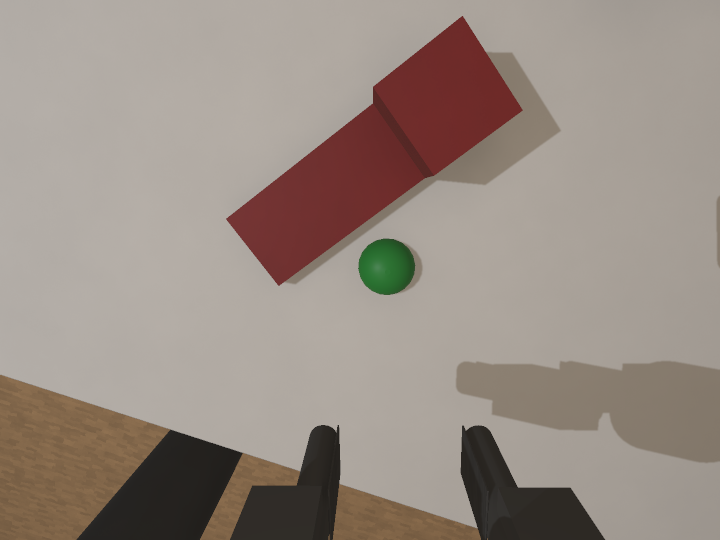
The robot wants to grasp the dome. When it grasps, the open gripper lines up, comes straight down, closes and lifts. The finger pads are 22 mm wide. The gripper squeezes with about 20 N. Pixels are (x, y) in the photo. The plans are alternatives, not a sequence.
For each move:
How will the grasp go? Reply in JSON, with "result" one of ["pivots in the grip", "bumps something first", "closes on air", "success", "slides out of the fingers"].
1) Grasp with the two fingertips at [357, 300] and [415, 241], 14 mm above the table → {"result": "slides out of the fingers"}
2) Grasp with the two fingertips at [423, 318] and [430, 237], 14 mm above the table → {"result": "closes on air"}
